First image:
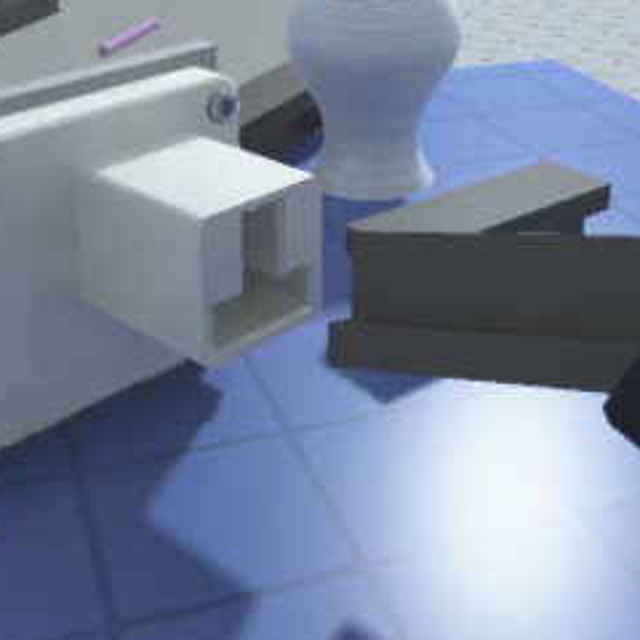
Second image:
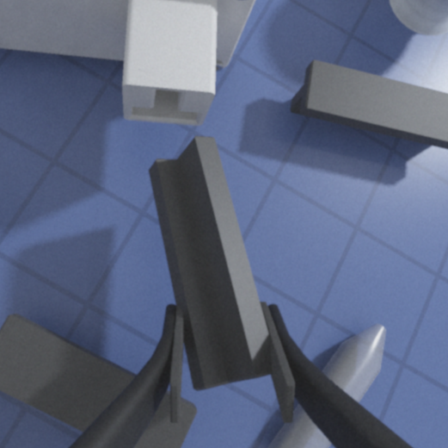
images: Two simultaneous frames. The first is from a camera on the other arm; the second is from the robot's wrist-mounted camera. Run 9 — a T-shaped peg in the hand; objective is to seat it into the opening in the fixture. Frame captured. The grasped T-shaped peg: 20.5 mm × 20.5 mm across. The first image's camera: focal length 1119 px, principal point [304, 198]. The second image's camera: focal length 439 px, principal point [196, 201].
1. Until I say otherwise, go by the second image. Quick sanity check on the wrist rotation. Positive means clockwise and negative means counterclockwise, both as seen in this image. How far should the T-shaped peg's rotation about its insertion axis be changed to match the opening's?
-19°
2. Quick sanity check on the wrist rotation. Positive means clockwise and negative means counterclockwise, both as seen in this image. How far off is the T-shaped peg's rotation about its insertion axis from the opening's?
19°
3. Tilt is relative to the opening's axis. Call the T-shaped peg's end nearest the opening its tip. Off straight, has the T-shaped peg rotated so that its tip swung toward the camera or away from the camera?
Away from the camera
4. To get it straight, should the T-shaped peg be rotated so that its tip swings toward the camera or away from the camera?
Toward the camera
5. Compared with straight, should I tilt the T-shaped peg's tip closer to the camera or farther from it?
Closer to the camera.
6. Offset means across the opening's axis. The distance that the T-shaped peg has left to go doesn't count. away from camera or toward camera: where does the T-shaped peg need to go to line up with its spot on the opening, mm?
toward camera, 3.3 mm
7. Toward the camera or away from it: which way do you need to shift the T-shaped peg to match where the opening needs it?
Toward
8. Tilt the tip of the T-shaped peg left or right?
Right
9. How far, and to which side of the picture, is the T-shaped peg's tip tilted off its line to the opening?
14° to the left
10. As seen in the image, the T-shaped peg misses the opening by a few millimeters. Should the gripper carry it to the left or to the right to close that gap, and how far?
To the left, 7.9 mm
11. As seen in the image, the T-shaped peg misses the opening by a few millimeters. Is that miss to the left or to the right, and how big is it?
To the right, 7.9 mm
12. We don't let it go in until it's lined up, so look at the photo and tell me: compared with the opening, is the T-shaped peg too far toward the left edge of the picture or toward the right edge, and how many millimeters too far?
Toward the right edge, 7.9 mm
